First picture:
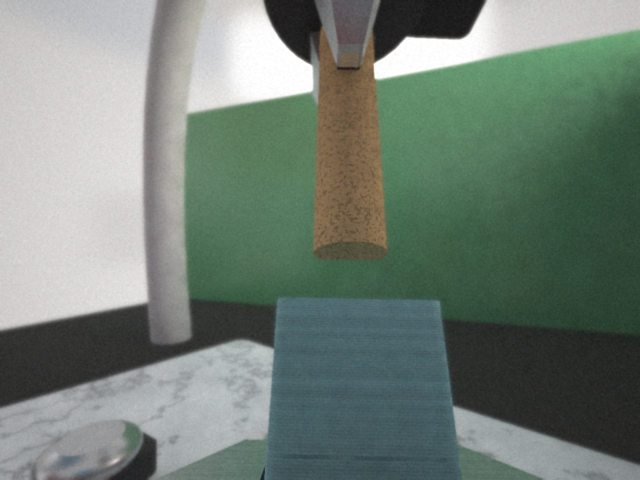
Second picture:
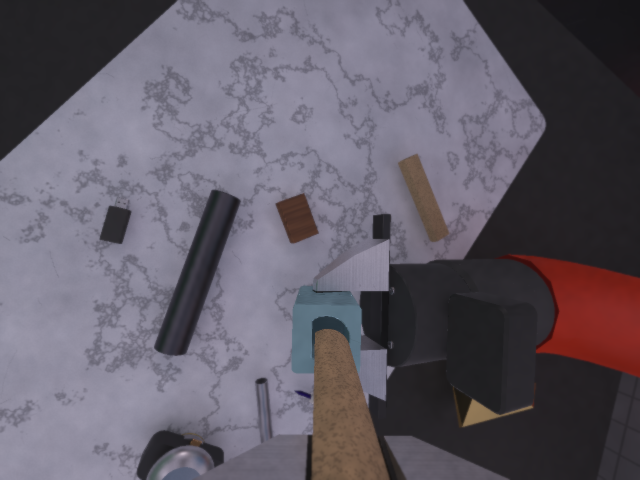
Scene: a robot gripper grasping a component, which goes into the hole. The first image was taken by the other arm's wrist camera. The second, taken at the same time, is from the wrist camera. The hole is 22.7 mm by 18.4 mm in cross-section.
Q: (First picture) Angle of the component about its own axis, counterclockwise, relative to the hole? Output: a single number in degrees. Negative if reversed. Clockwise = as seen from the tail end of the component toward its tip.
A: 0
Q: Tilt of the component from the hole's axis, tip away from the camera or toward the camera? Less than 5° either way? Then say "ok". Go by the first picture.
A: ok
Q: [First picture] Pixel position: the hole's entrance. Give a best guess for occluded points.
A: (350, 309)
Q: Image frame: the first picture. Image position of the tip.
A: (349, 254)
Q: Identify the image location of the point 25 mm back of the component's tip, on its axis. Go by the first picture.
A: (348, 176)
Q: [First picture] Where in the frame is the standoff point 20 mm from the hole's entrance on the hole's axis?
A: (349, 236)
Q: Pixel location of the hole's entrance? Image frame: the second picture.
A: (326, 339)
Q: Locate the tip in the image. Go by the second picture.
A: (327, 351)
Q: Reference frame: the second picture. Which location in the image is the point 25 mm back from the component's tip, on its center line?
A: (330, 380)
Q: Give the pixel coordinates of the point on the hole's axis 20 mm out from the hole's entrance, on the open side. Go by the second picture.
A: (328, 356)
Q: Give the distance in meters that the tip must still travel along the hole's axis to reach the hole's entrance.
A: 0.0148 m
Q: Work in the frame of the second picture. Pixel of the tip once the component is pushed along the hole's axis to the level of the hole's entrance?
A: (326, 339)
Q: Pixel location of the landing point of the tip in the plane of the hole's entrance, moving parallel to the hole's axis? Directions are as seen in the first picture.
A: (350, 309)
